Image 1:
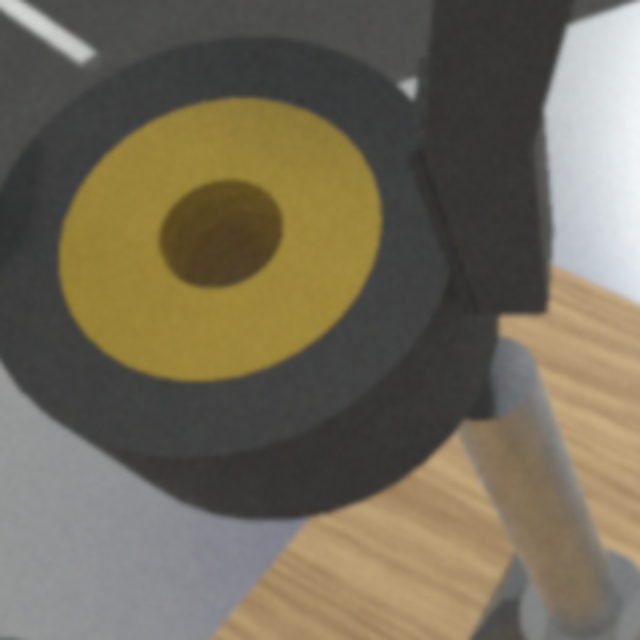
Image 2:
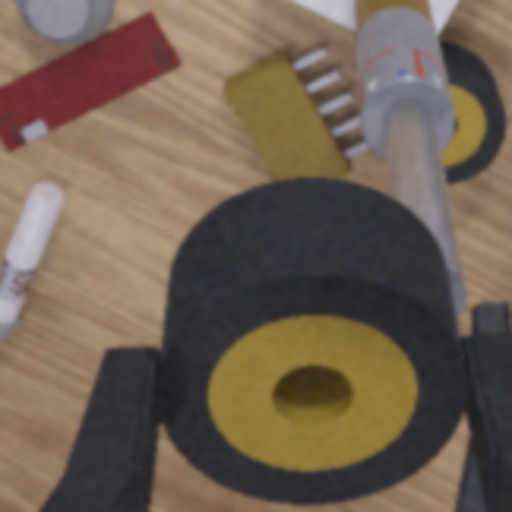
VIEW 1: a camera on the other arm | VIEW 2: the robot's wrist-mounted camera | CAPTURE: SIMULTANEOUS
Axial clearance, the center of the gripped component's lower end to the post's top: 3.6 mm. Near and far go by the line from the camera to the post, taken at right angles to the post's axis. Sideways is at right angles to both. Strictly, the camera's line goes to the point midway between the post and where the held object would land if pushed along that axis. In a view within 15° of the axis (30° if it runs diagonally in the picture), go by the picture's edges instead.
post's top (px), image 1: (486, 377)
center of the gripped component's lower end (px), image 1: (299, 328)
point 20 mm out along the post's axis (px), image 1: (426, 239)
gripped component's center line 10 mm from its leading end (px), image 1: (258, 279)
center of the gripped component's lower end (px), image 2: (308, 286)
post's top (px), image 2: (432, 297)
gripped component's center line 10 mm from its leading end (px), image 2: (310, 344)
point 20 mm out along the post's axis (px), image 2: (446, 393)
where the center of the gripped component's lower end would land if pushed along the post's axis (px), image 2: (308, 271)
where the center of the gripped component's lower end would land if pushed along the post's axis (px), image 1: (312, 350)
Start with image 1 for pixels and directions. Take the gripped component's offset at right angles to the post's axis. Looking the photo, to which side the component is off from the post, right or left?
Left
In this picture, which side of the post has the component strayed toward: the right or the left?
It has strayed toward the left.
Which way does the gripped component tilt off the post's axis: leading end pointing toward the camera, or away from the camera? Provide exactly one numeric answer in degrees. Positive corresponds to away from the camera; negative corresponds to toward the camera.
11
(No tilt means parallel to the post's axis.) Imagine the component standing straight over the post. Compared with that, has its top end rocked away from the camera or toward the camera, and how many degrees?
Toward the camera, 11 degrees.
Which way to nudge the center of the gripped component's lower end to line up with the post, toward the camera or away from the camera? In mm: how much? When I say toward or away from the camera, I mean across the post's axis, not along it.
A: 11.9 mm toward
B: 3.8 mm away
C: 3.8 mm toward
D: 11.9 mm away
A
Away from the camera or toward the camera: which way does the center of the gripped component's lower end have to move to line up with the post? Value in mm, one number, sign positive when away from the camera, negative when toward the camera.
-11.9
